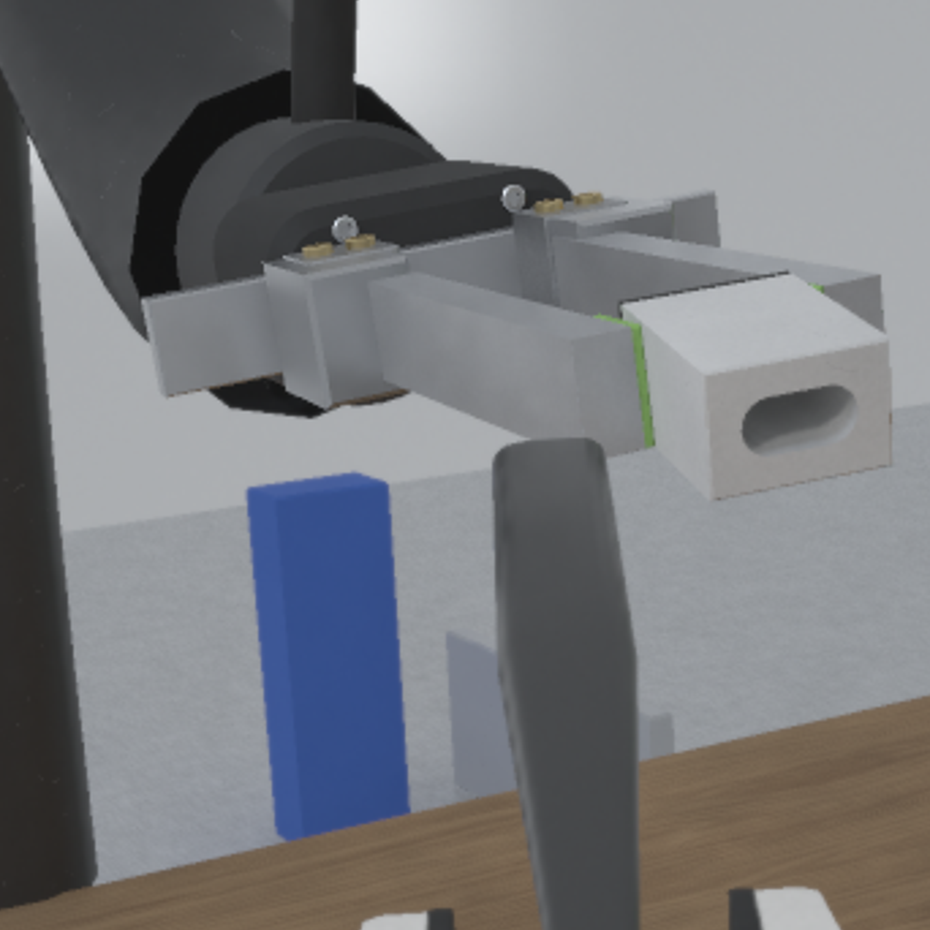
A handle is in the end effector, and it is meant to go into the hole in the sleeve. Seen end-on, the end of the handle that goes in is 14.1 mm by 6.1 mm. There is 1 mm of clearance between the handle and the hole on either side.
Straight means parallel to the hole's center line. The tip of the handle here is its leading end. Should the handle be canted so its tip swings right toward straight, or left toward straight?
Left

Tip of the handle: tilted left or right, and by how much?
Right by 13°

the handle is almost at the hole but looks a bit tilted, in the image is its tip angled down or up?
its tip is angled up.

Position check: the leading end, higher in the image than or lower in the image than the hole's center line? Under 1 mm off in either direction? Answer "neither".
neither

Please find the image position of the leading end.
x=548, y=452

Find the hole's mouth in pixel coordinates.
x=800, y=420

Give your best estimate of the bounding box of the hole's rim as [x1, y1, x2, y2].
[741, 385, 857, 456]

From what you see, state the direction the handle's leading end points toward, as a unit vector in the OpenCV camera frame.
[-0.02, -0.50, 0.87]

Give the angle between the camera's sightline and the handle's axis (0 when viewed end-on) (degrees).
20

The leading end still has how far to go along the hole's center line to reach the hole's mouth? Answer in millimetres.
3.8 mm

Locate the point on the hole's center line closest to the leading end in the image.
x=810, y=429

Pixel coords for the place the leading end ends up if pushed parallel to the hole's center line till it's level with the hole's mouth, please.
x=540, y=443

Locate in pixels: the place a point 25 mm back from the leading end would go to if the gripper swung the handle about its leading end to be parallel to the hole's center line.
x=603, y=518
